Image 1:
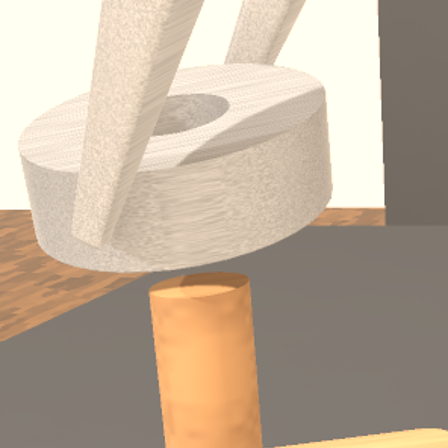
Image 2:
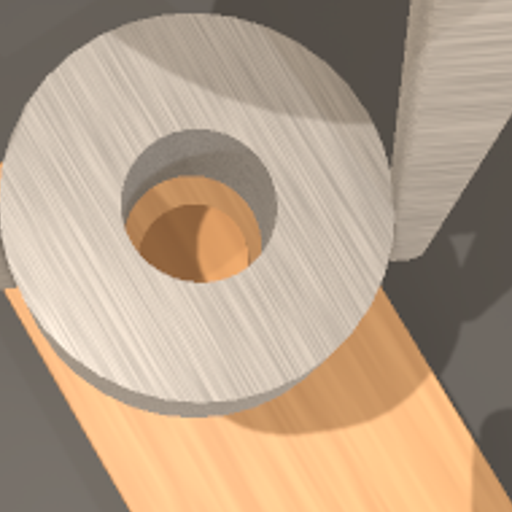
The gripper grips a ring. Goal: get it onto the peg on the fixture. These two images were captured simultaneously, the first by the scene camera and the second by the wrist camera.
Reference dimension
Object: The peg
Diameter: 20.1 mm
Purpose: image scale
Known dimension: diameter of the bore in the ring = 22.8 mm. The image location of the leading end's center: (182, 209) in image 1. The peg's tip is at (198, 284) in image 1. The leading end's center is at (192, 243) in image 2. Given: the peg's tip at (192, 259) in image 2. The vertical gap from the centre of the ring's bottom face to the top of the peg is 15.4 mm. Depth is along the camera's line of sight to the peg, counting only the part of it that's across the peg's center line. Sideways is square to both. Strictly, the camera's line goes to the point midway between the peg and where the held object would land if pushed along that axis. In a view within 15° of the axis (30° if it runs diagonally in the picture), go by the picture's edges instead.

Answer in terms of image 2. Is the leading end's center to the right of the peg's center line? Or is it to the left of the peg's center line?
right
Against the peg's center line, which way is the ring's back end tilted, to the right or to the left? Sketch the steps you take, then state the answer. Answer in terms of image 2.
Leading end at (192, 243)
10 mm back along its center line: (196, 224)
If it were straight, that would be at (184, 227)
The difference has a component of 11.9 px to the right
At about 6.53 px/mm, that's 11.9 / 6.53 = 1.8 mm
Its back end leans asin(1.8 / 10) = 10° that way, so its leading end points to the left
Answer: right
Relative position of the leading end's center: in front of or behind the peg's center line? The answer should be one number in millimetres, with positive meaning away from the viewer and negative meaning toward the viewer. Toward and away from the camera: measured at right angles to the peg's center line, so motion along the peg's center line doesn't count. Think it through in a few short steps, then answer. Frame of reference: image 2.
Image 2: leading end at (192, 243), peg at (192, 259)
Image 1: leading end at (182, 209), peg at (198, 284)
Let g be the gap along the axis, d the offset away from image 2's camera, and s the offset to the right in image 2
s ≈ 1.3 mm
In image 2 it looks 2.2 mm out along the axis: 0.27 g + 0.96 d - 0.01 s = 2.2
In image 1 it looks 14.6 mm out along the axis: 0.97 g + 0.01 d - 0.23 s = 14.6
Solving: g = 15.4 mm, d = -2.0 mm
Answer: -2.0
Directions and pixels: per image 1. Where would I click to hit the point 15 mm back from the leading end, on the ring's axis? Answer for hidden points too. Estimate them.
(171, 133)
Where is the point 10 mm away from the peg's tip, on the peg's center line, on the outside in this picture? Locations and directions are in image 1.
(194, 234)
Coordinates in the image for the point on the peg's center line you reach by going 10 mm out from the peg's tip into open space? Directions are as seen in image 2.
(184, 245)
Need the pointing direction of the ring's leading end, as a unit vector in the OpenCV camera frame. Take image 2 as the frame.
[-0.07, 0.06, 1.00]
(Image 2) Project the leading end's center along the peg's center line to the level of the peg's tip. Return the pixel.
(203, 265)
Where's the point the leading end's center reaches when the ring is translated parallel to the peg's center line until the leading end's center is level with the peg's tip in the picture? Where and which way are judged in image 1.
(189, 287)
